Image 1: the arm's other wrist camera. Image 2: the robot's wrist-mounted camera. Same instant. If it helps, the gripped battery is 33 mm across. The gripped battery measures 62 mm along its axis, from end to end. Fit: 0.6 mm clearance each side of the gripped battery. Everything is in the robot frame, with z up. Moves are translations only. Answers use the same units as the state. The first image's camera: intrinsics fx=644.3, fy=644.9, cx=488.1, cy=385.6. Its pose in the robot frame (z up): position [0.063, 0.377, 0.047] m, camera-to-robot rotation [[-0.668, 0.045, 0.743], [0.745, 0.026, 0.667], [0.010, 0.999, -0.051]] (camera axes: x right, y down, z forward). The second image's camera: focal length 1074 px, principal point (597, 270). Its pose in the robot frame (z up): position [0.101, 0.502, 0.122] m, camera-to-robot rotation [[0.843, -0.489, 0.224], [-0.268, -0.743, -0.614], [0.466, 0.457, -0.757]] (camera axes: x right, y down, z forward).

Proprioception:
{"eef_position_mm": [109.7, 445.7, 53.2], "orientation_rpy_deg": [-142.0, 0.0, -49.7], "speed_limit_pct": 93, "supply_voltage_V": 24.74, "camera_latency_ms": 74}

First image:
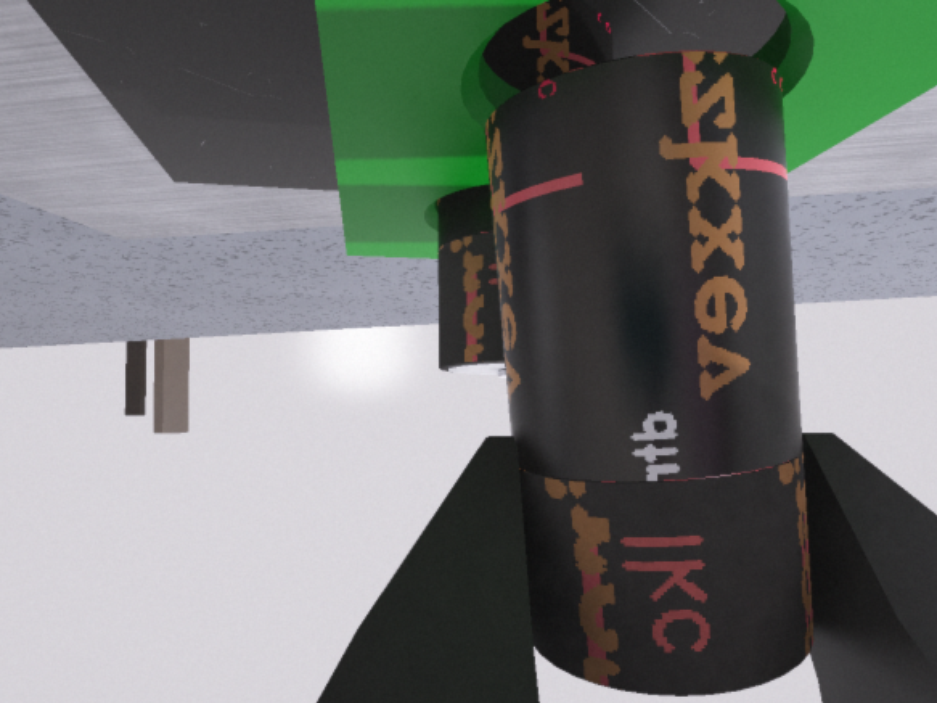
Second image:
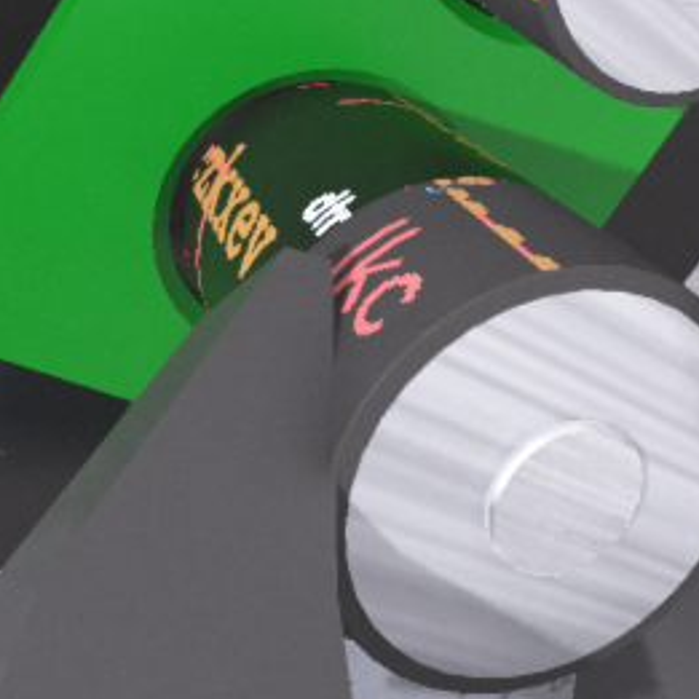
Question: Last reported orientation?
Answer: [-142.0, 0.0, -49.7]
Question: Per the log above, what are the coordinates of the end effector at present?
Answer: [109.7, 445.7, 53.2]
